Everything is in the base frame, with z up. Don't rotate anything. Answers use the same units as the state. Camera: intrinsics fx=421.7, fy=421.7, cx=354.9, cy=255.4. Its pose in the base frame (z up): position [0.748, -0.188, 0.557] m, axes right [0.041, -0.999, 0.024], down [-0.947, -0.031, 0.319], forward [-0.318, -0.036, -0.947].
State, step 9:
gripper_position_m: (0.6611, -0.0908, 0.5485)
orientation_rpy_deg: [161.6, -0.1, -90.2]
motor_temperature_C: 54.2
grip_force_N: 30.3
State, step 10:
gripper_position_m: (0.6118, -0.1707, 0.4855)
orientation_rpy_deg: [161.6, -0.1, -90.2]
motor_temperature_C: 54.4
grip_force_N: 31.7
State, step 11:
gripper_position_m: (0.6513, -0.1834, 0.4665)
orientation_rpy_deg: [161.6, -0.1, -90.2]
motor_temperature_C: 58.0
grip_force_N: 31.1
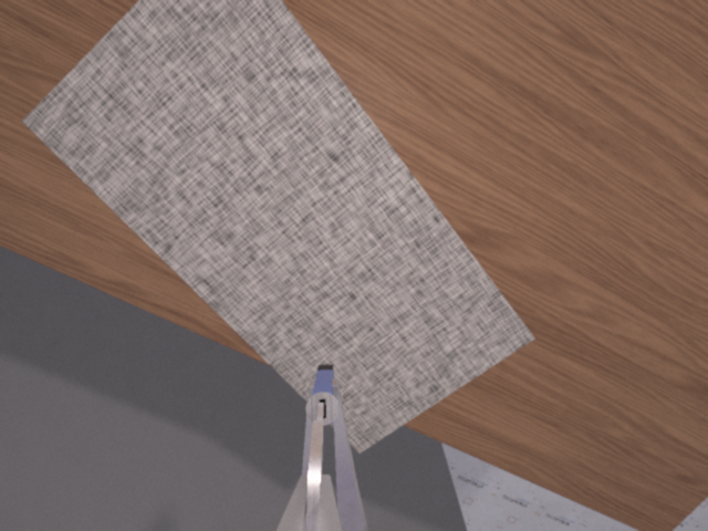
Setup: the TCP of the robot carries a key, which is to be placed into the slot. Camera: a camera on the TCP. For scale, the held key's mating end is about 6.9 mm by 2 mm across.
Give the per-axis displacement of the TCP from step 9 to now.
(-0.0098, -0.0926, -0.0820)
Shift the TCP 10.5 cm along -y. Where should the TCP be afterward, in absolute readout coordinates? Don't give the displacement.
(0.6513, -0.2884, 0.4665)
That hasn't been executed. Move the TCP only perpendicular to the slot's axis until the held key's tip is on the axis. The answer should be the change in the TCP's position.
(-0.0023, -0.0006, 0.0007)
